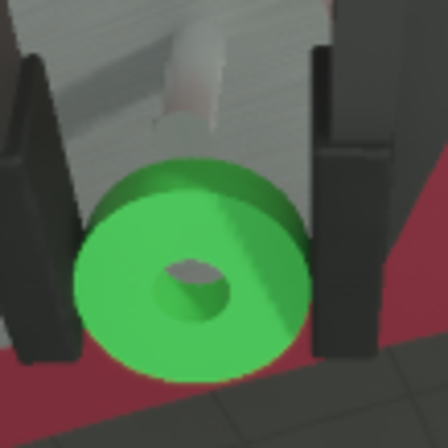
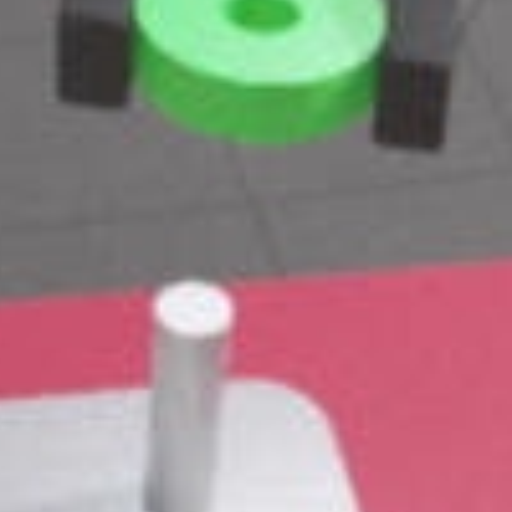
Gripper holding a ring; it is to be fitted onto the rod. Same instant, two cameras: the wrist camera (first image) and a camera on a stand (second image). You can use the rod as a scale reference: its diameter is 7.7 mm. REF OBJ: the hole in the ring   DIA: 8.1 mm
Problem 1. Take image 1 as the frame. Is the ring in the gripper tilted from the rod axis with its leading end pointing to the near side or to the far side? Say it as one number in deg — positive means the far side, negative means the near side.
3

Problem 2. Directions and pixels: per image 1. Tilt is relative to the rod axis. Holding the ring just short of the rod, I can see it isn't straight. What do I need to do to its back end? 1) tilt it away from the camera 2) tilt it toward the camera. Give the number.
1

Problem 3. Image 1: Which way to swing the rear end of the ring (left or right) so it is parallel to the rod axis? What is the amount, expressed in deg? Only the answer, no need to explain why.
0°

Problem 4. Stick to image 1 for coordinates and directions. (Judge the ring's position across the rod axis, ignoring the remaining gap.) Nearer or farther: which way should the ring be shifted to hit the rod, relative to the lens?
Farther

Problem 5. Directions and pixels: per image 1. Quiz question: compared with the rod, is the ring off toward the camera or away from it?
Toward it
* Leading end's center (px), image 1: x=196, y=253
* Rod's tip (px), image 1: x=182, y=137
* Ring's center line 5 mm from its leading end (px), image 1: x=193, y=279
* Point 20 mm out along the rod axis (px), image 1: x=168, y=225
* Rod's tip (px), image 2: x=194, y=308
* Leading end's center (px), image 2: x=255, y=73
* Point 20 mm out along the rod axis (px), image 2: x=206, y=154
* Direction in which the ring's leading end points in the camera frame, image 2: [-0.07, 0.90, 0.43]
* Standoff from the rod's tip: 29.0 mm
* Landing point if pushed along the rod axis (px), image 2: x=235, y=299
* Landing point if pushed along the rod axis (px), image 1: x=213, y=121
